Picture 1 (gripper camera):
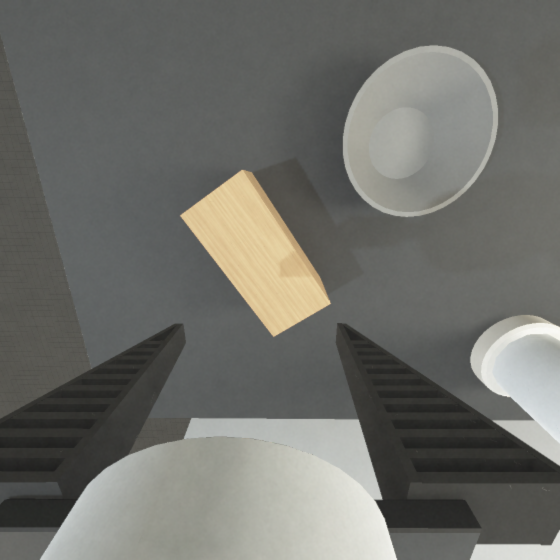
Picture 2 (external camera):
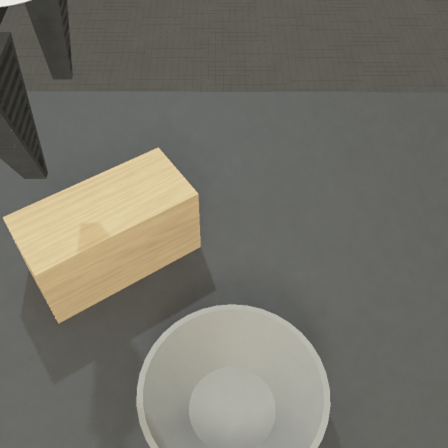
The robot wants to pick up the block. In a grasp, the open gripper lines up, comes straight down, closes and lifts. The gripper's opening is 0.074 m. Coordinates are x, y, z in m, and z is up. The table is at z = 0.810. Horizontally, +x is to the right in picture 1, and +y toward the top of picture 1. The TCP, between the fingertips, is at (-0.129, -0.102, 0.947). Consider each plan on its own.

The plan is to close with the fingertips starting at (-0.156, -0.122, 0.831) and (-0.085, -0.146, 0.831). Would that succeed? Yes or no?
No

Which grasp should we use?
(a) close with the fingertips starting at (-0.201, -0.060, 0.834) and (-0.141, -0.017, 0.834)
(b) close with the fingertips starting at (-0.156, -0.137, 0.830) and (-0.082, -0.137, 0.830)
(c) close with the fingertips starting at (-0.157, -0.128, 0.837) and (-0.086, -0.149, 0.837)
(a)

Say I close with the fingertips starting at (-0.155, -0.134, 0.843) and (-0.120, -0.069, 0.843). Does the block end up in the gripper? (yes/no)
no
